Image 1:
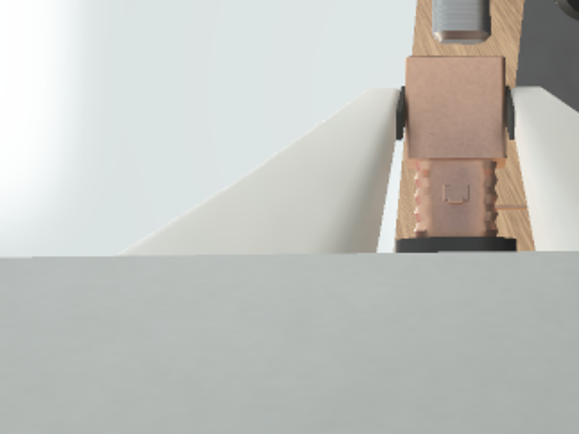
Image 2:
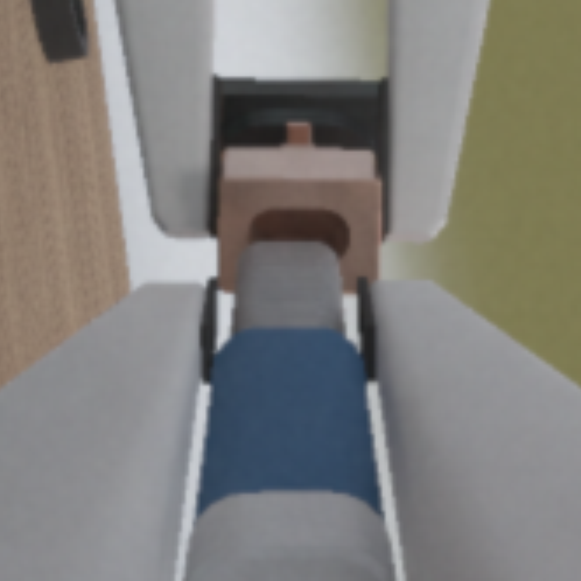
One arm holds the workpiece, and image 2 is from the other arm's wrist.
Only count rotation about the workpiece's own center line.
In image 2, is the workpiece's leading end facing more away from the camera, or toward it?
Toward
